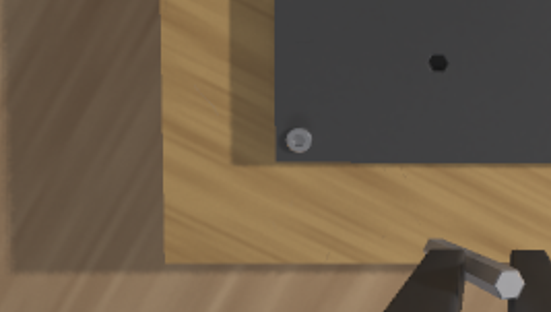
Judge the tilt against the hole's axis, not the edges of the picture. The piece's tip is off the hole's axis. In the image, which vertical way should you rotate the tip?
Up

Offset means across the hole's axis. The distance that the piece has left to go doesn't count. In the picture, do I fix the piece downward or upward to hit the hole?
Fix it upward in the picture.

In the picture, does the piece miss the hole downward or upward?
It misses downward in the picture.

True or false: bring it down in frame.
False

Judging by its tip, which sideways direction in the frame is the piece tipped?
Left

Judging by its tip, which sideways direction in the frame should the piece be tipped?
Right
